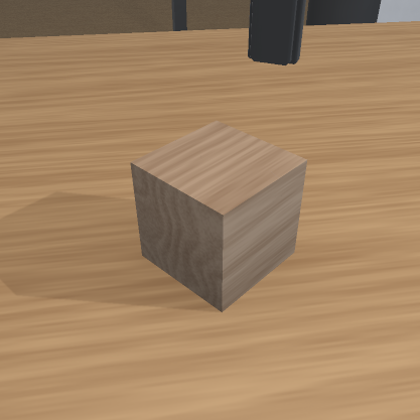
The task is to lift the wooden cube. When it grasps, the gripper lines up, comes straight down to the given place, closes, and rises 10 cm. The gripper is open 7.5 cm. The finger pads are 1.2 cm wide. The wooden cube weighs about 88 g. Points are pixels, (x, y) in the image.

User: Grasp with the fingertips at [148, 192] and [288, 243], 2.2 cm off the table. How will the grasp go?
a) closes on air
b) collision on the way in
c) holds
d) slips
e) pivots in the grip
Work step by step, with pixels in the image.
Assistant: Way in: clear.
The fingers overlap it by 3.1 cm from their tips.
Width at the pads: 5.6 cm
Once gripped, the pads press on it about 10° from head-on.
Weight: about 88 g
Center of mass: [219, 210], 0.1 cm horizontally from the middle of where it's gripped
The pads can hold that.
Answer: c
